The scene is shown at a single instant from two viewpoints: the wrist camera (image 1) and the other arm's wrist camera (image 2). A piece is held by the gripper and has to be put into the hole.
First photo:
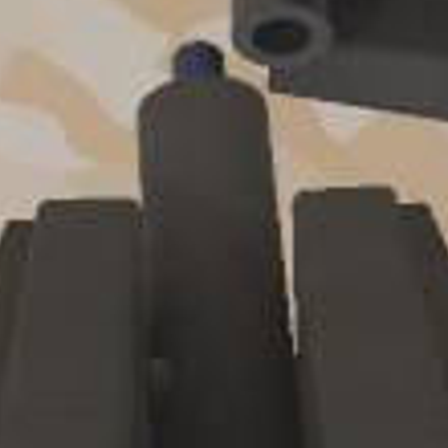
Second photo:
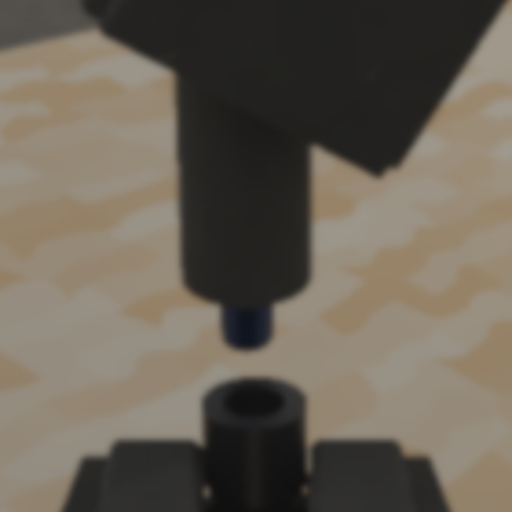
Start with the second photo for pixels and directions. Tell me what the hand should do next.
Swing the piece's tail end 4° farther from the camera, pivoting on its tip. Move the piece 5.8 mm closer to the camera. Then push it straight in.
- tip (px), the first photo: x=197, y=56
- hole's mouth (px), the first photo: x=281, y=37
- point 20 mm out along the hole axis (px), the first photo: x=289, y=282
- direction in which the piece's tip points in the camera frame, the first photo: [-0.05, -0.67, 0.74]
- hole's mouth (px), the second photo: x=254, y=401
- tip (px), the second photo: x=247, y=339
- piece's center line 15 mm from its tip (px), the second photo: x=244, y=141
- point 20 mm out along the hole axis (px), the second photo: x=248, y=117
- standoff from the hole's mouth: 1.6 mm
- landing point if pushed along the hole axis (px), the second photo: x=247, y=360
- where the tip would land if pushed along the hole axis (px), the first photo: x=197, y=37
